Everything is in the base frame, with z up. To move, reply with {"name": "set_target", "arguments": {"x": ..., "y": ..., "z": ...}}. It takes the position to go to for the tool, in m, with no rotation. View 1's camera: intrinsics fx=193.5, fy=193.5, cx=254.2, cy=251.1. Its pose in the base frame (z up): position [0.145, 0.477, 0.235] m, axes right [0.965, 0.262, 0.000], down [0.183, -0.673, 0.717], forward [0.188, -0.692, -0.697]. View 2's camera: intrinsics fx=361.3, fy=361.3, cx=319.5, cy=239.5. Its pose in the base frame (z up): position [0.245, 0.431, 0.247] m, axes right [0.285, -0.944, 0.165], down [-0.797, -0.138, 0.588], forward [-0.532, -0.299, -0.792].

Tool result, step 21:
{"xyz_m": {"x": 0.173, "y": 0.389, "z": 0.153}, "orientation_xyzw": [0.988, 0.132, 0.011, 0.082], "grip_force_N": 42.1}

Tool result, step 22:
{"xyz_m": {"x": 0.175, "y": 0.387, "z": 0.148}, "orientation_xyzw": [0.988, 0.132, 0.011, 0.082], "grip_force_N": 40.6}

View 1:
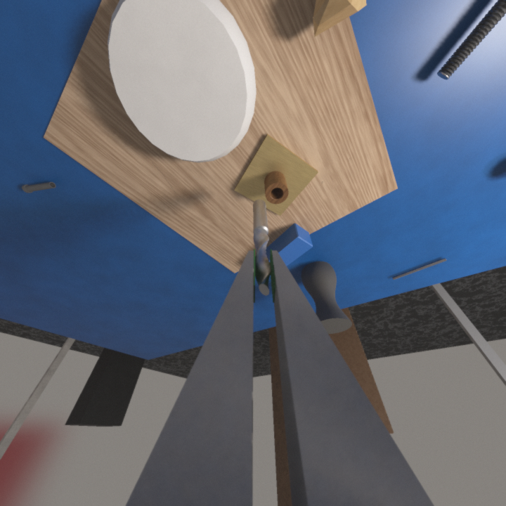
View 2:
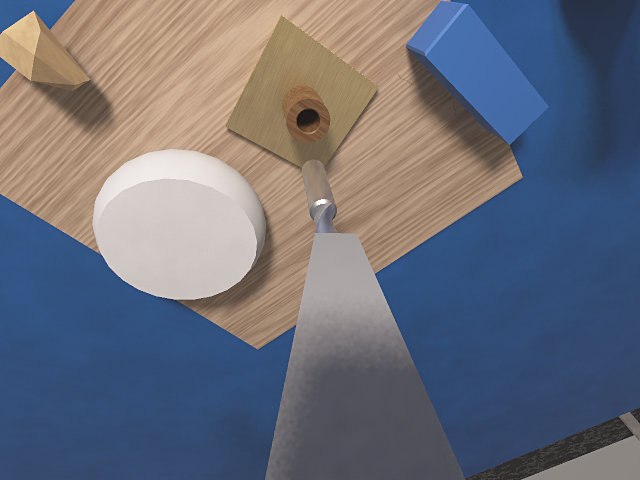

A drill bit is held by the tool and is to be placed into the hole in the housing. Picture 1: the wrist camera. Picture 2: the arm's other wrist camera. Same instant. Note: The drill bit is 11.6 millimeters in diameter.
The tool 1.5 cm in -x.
{"name": "set_target", "arguments": {"x": 0.160, "y": 0.387, "z": 0.148}}
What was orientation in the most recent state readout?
[0.988, 0.132, 0.011, 0.082]
